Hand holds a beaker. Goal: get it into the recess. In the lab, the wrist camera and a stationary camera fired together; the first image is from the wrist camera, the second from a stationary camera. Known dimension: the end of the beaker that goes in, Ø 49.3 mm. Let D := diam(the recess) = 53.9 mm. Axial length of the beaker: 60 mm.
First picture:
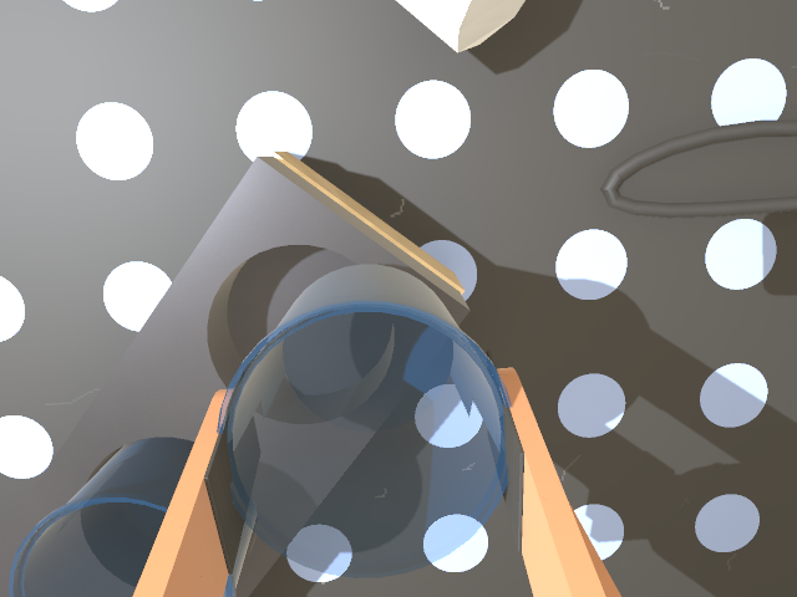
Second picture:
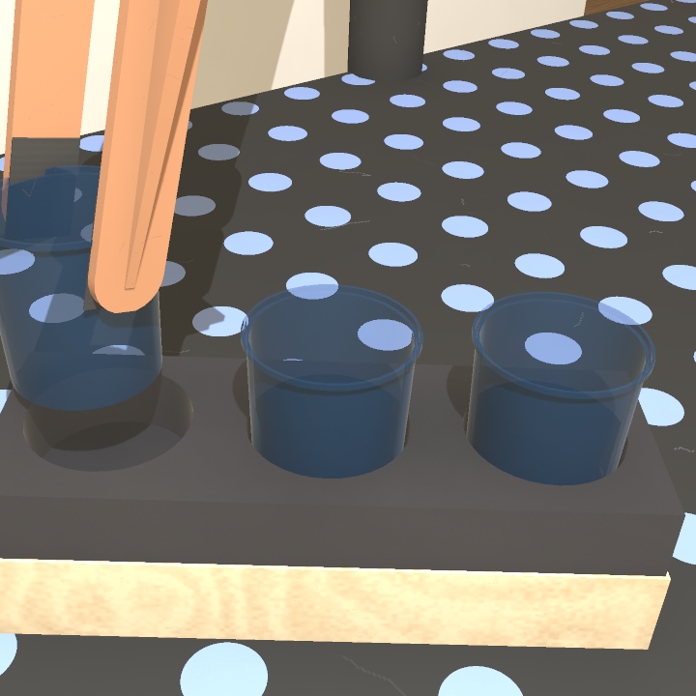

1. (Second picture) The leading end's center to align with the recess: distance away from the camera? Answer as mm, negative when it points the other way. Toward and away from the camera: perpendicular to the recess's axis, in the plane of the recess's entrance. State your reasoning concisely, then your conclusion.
The second picture: leading end at (87, 365), recess at (109, 415)
The first picture: leading end at (368, 351), recess at (301, 337)
Let g be the gap along the axis, d the offset away from the second picture's camera, and s the offset to the right in the second picture
s ≈ -4.8 mm
In the second picture it looks 17.5 mm out along the axis: 0.79 g + 0.61 d + 0.01 s = 17.5
In the first picture it looks 18.6 mm across the axis (right is positive): 1.0 d + 0.09 s = 18.6
Solving: g = 7.5 mm, d = 19.0 mm
Answer: -19.0
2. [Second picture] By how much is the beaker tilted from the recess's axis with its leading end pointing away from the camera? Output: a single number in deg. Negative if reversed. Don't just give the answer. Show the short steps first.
Leading end at (87, 365)
50 mm back along its center line: (68, 231)
If it were straight, that would be at (70, 233)
The difference has a component of 1.4 px further from the camera
At about 1.51 px/mm, that's 1.4 / 1.51 = 0.9 mm
Its back end leans asin(0.9 / 50) = 1° that way, so its leading end points nearer to the camera
Answer: -1
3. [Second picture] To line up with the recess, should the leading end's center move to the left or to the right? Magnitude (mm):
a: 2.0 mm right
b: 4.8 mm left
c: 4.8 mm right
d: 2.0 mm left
c
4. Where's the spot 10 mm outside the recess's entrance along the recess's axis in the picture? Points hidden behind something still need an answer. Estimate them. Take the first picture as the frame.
(296, 347)
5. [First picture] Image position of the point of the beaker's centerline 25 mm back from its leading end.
(368, 382)
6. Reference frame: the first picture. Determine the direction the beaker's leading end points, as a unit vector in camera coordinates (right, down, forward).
[-0.04, -0.22, 0.98]
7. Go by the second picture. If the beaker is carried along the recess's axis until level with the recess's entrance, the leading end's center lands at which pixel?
(90, 383)
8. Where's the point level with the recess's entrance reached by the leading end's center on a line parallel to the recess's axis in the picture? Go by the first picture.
(369, 343)
